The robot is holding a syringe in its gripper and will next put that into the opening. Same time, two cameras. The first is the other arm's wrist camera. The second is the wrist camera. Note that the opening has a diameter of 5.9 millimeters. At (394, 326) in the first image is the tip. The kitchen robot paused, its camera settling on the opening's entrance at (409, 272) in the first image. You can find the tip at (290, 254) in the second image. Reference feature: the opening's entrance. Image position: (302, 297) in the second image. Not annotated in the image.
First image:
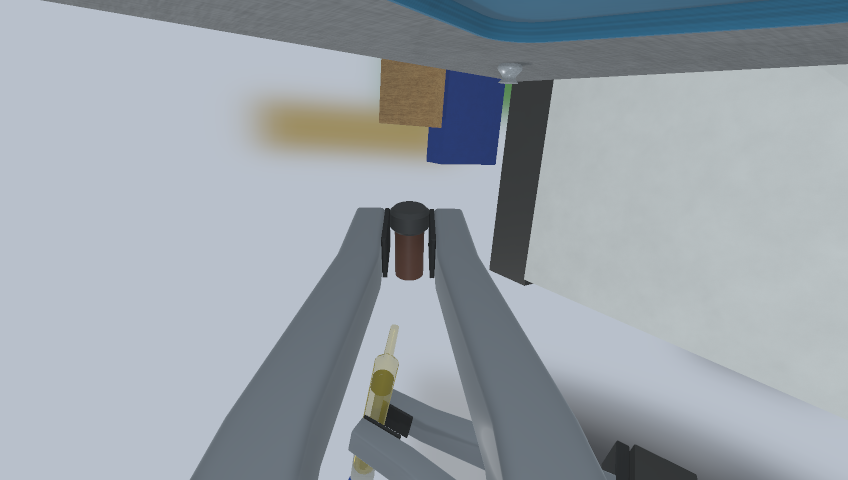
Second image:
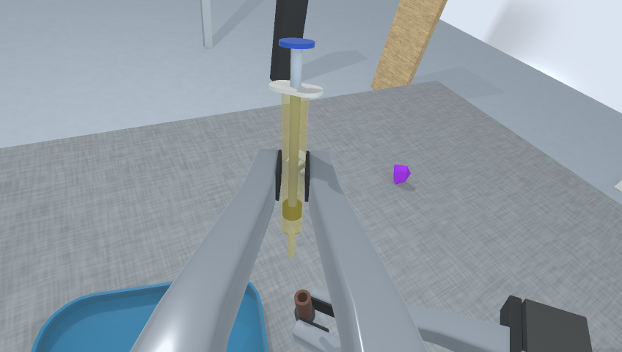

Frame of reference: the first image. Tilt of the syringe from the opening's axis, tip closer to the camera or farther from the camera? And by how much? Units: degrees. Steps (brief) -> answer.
Tip at (394, 326)
50 mm back along its center line: (375, 414)
If it were straight, that would be at (396, 413)
The difference has a component of 2.5 px closer to the camera
At about 1.91 px/mm, that's 2.5 / 1.91 = 1.3 mm
Its rear end leans asin(1.3 / 50) = 1° that way, so its tip points farther from the camera
Answer: 1 degree farther
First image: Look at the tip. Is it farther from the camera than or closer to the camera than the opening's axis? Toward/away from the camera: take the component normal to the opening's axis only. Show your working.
The first image: tip at (394, 326), opening at (409, 272)
The second image: tip at (290, 254), opening at (302, 297)
Let g be the gap along the axis, d the offset away from the first image's camera, and s the offset to the right in the first image
s ≈ -5.2 mm
In the first image it looks 21.0 mm out along the axis: 0.84 g - 0.55 d - 0.01 s = 21.0
In the second image it looks 21.1 mm out along the axis: 0.46 g + 0.53 d - 0.71 s = 21.1
Solving: g = 29.6 mm, d = 7.1 mm
Answer: farther
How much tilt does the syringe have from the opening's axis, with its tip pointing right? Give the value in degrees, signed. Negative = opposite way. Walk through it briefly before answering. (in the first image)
Tip at (394, 326)
50 mm back along its center line: (375, 414)
If it were straight, that would be at (396, 413)
The difference has a component of 21.0 px left
At about 2.26 px/mm, that's 21.0 / 2.26 = 9.3 mm
Its rear end leans asin(9.3 / 50) = 11° that way, so its tip points right
Answer: 11
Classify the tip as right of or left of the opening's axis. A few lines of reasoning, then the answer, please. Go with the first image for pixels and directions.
Tip at (394, 326), opening at (409, 272)
Gap along the axis ≈ 29.7 mm
Pushed straight in, it lands at (393, 261)
Its miss has a component of 15.2 px left
Scale that way ≈ 2.91 px/mm
Offset = 15.2 / 2.91 = 5.2 mm
Answer: left
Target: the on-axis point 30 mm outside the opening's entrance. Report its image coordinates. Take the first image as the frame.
(408, 340)
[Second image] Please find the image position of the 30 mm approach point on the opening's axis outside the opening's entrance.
(298, 268)
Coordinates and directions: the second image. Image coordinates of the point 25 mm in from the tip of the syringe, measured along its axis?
(292, 217)
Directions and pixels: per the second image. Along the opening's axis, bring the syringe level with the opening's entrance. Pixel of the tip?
(295, 284)
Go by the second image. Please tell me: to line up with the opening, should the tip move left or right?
right
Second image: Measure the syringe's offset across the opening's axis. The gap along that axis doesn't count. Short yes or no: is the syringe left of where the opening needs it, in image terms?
Yes
